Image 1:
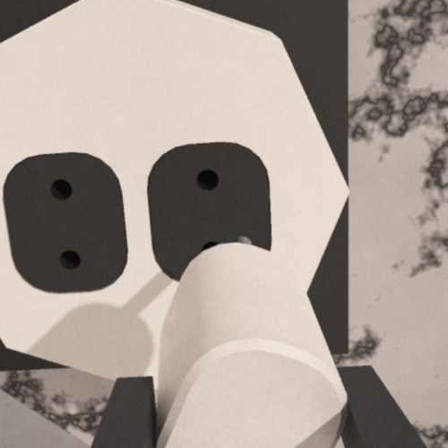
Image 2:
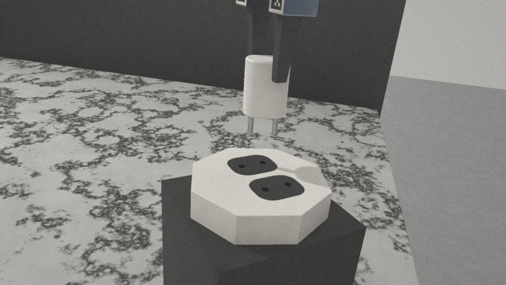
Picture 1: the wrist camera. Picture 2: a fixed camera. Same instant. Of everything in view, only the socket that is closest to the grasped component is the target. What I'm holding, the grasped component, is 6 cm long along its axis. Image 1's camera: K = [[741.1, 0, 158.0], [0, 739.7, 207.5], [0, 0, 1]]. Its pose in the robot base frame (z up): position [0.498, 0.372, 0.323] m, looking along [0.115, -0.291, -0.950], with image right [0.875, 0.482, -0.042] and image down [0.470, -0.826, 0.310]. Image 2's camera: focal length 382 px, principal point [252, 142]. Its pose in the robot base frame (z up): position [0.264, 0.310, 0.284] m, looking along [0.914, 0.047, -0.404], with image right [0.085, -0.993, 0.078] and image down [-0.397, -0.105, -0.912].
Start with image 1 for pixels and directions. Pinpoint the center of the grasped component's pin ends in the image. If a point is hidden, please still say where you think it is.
[225, 281]
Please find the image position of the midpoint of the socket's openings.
[209, 216]
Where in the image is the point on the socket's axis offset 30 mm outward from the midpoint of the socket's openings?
[213, 261]
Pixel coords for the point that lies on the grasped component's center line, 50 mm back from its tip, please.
[244, 405]
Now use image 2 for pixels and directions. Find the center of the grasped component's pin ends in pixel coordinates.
[262, 135]
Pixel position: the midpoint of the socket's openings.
[252, 164]
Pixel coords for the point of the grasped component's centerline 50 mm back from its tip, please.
[267, 71]
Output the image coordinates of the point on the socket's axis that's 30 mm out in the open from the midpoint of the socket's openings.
[255, 129]
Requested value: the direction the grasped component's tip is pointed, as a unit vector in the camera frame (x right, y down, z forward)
[-0.06, 0.92, 0.39]
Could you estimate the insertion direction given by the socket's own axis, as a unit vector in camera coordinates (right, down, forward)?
[-0.08, 0.91, 0.40]
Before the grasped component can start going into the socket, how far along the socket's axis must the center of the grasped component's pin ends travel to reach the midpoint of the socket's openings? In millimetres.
22.9 mm
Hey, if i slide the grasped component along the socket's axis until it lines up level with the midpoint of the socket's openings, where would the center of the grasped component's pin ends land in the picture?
[259, 161]
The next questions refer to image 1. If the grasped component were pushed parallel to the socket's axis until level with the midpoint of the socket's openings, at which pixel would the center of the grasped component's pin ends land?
[221, 245]
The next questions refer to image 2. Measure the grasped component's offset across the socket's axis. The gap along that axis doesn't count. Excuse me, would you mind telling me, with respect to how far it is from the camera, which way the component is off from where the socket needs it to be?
Too far from the camera
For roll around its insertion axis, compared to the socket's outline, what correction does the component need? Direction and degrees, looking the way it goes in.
Counterclockwise 25°
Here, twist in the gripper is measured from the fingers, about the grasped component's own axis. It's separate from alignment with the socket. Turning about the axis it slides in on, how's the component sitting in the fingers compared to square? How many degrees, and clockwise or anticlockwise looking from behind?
25 degrees clockwise
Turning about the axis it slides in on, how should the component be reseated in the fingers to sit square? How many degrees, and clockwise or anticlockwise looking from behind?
25 degrees anticlockwise
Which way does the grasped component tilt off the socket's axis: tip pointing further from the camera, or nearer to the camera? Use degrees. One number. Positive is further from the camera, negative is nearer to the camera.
-1
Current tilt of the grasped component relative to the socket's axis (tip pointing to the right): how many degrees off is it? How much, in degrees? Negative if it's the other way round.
1
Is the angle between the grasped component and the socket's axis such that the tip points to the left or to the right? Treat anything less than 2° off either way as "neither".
neither
